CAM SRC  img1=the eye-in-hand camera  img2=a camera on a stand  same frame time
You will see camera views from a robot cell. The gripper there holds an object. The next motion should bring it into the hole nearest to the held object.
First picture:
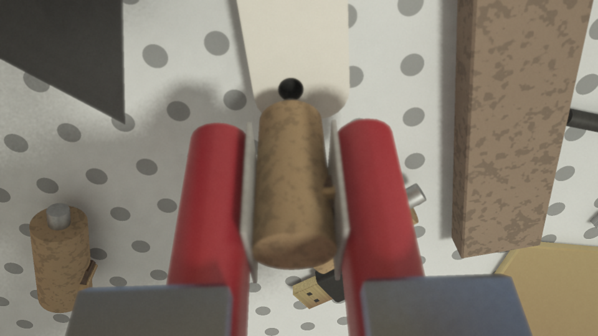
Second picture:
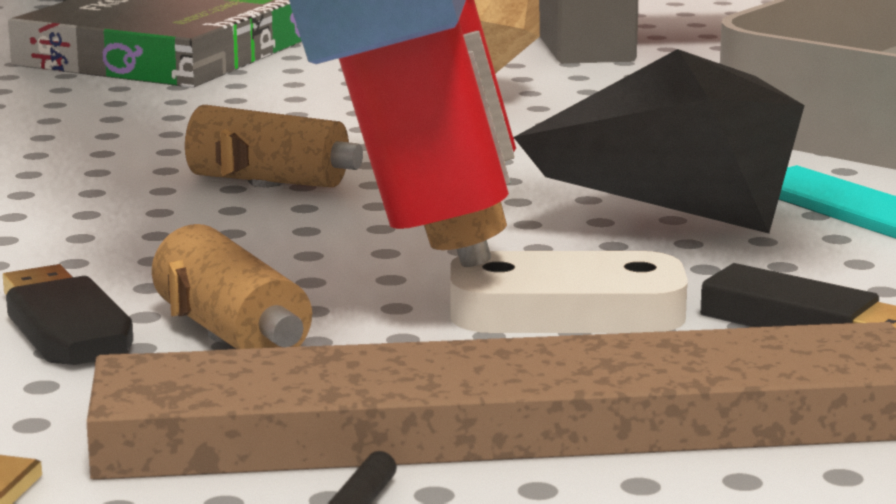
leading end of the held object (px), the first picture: [290, 106]
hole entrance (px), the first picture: [290, 89]
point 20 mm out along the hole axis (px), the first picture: [293, 131]
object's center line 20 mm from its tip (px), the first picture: [291, 168]
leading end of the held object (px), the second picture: [476, 261]
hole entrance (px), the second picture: [498, 266]
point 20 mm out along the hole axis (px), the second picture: [499, 169]
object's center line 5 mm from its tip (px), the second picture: [469, 237]
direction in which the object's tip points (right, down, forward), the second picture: [0.28, 0.92, 0.28]
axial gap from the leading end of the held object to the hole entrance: 1.0 mm
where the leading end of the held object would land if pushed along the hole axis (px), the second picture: [476, 265]
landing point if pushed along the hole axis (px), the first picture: [290, 105]
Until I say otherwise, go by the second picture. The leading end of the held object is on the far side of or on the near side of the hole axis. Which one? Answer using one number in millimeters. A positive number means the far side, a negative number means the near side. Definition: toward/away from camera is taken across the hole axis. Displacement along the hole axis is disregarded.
0.6
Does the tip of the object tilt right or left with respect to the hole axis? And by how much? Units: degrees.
16° right
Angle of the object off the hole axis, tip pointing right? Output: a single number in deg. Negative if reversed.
16
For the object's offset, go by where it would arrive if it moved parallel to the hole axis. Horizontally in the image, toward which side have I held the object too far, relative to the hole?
The left.
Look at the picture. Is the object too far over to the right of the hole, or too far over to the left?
left
